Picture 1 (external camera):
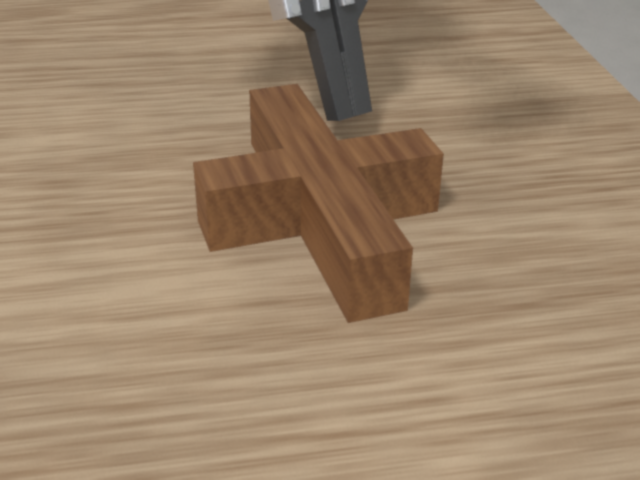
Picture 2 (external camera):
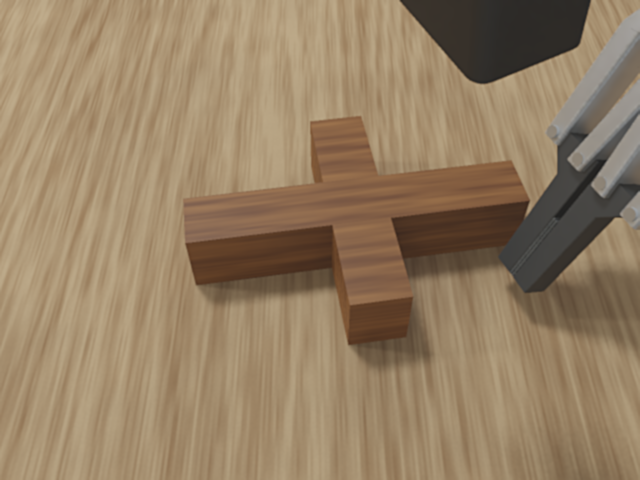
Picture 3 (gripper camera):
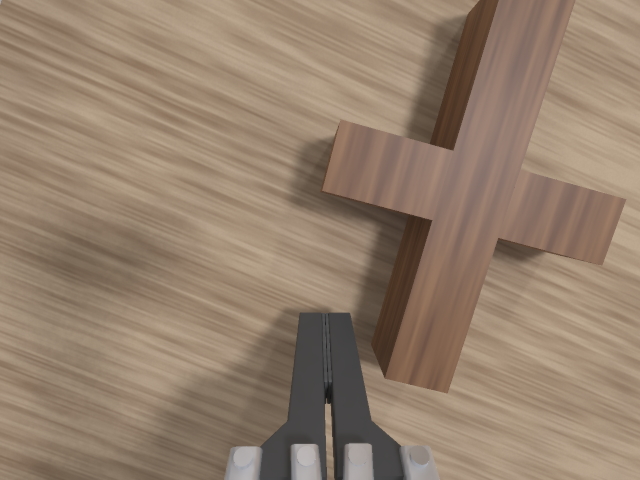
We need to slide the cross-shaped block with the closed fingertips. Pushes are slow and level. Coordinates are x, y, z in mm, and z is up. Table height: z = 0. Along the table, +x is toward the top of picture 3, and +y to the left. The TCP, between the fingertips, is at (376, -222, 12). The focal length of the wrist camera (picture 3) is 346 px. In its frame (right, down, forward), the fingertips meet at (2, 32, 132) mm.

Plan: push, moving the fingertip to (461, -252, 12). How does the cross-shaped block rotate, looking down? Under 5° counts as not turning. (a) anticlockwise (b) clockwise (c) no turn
b

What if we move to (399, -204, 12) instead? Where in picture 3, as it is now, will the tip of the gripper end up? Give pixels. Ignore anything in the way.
(276, 264)

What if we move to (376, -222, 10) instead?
(324, 322)
